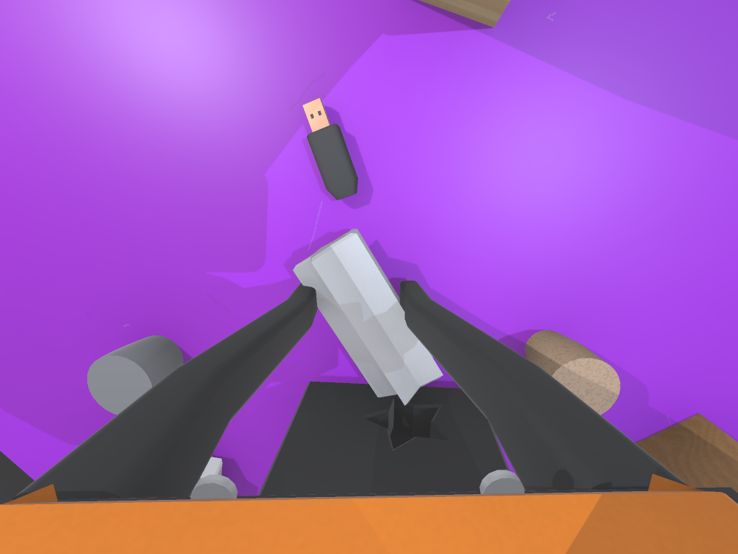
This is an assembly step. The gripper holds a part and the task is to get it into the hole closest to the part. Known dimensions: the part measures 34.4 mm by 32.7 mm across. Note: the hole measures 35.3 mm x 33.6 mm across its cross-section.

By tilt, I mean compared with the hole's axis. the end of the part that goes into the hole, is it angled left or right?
right
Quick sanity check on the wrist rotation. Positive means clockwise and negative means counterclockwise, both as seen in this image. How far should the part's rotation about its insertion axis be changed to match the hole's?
6°
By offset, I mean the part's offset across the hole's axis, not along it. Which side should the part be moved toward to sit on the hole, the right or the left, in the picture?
left
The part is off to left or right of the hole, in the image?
Right
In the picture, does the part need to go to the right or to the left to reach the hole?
It needs to go to the left.
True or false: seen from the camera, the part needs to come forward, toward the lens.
True
